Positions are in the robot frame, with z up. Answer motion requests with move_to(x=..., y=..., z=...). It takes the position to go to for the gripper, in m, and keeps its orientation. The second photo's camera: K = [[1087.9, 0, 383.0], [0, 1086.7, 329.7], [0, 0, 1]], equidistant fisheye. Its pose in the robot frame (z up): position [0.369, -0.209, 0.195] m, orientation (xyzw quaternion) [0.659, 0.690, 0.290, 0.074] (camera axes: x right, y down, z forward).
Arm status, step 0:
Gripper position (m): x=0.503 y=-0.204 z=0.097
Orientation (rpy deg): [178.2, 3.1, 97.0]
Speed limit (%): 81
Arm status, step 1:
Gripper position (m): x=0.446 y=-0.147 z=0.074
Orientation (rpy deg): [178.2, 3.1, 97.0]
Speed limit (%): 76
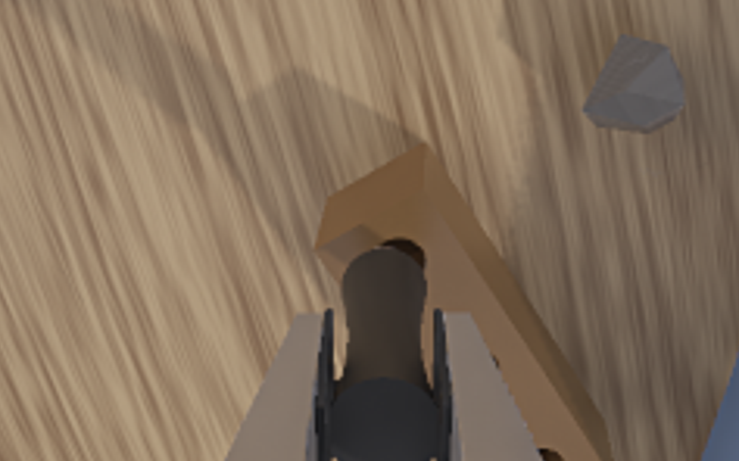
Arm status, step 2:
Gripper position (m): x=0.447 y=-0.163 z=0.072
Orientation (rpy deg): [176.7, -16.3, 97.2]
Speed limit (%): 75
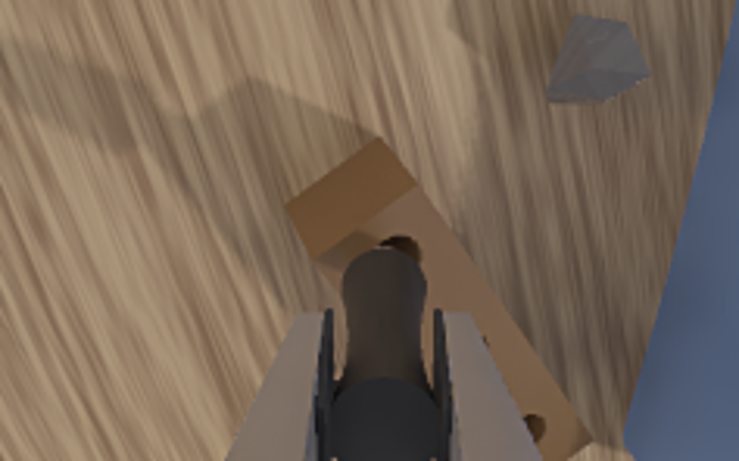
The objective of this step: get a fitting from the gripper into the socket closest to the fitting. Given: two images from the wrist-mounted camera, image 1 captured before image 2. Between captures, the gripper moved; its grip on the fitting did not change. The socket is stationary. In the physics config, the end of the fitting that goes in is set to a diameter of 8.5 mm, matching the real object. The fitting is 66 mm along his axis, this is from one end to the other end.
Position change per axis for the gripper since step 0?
x=-0.056 y=0.041 z=-0.025
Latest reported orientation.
[176.7, -16.3, 97.2]
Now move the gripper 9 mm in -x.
move_to(x=0.438, y=-0.163, z=0.072)
